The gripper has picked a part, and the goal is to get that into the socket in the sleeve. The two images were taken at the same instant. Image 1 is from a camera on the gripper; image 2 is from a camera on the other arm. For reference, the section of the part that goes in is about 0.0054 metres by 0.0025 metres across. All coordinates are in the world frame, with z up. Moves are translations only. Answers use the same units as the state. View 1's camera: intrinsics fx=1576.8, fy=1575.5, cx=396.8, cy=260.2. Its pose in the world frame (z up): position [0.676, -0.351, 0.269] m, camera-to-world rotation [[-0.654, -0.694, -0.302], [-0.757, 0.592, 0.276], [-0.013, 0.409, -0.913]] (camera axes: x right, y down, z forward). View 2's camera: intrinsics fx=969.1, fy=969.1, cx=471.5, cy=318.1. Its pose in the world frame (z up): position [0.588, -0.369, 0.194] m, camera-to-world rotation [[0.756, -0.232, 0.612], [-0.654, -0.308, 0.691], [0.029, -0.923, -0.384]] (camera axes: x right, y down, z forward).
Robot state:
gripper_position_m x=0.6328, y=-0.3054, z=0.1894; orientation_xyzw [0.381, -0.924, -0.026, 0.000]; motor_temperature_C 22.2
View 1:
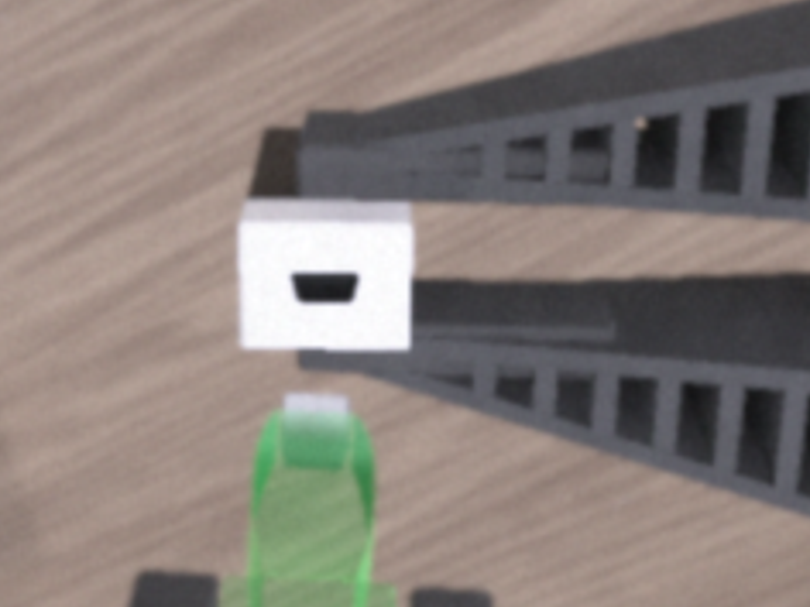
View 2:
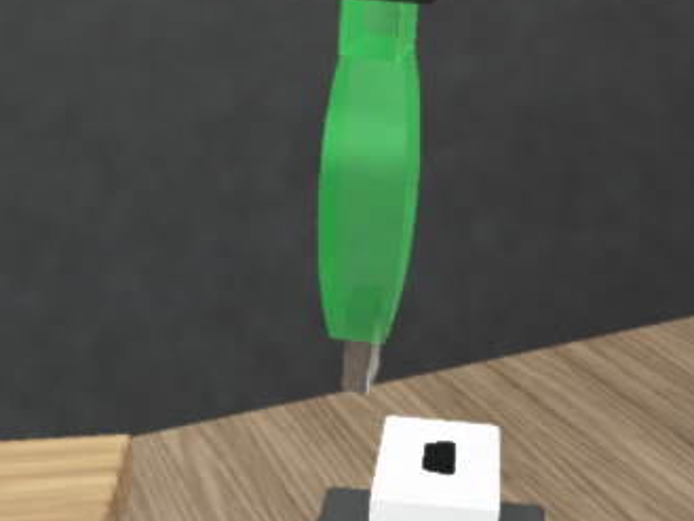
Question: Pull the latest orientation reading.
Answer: [0.381, -0.924, -0.026, 0.000]
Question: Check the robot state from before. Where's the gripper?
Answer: x=0.6328, y=-0.3054, z=0.1894
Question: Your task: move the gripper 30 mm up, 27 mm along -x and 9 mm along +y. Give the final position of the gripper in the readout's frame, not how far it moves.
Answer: x=0.6058, y=-0.2964, z=0.2194
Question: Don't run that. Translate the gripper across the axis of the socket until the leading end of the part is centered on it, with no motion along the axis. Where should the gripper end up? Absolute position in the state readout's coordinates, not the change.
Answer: x=0.6383, y=-0.3110, z=0.1889
